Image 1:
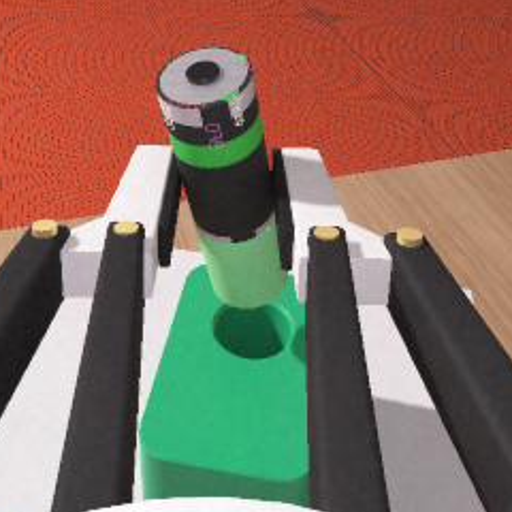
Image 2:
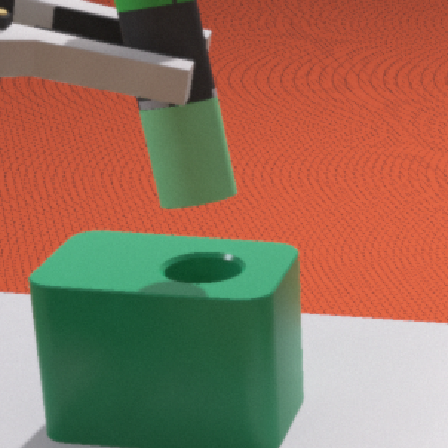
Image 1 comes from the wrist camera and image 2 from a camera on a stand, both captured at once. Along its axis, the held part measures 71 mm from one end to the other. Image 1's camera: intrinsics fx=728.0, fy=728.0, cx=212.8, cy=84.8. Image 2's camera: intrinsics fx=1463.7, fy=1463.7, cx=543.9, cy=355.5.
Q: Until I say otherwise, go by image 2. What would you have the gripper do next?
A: Swing the held part's tail end 8° right and 12° to the near side, pivoting on its bottom. Shift the held part 2 mm to the near side. Then slide it straight in.
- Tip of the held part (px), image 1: (249, 275)
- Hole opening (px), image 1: (253, 325)
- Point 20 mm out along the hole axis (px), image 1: (256, 272)
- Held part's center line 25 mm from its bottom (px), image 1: (235, 214)
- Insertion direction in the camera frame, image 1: [-0.01, 0.88, 0.48]
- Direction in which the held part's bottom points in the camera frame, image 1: [0.17, 0.77, 0.62]
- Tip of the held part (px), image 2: (199, 200)
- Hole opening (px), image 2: (202, 267)
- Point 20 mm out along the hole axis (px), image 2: (198, 199)
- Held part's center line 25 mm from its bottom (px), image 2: (179, 110)
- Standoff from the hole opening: 19 mm
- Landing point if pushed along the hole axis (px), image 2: (203, 264)
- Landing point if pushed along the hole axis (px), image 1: (247, 325)
